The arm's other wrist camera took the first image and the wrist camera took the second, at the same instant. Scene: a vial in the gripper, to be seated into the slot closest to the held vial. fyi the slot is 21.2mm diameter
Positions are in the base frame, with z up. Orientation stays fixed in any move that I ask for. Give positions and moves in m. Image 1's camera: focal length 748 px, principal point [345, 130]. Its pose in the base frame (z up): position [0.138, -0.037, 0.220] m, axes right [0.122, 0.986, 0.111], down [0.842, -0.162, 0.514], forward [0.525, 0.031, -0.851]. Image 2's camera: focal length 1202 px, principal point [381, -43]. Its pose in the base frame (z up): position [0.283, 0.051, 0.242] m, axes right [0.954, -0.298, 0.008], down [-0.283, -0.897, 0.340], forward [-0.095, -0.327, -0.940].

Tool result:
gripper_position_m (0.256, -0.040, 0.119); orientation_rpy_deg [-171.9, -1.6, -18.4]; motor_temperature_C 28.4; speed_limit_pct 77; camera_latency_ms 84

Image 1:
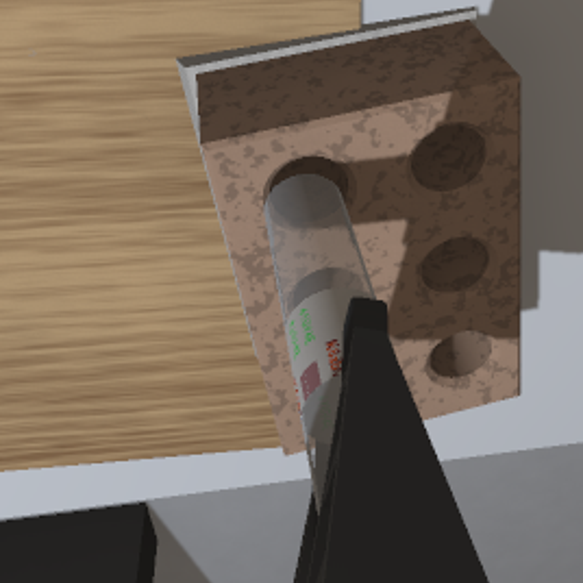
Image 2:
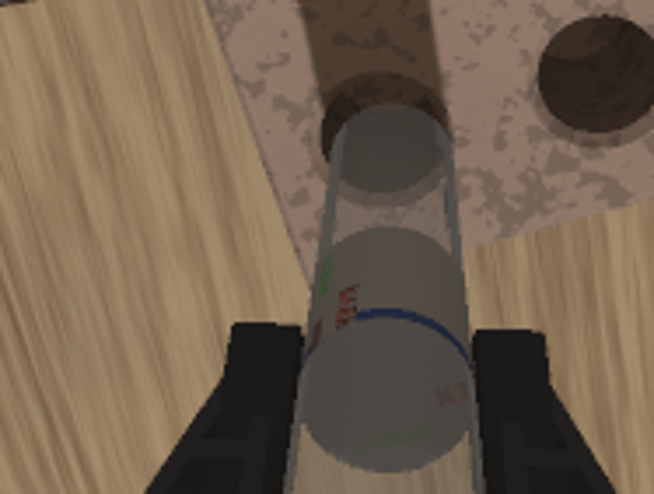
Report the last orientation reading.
[-171.9, -1.6, -18.4]
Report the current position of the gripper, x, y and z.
(0.256, -0.040, 0.119)
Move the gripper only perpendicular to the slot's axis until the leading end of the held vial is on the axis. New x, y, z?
(0.255, -0.038, 0.119)
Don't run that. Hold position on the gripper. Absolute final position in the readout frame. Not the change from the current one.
(0.256, -0.040, 0.119)
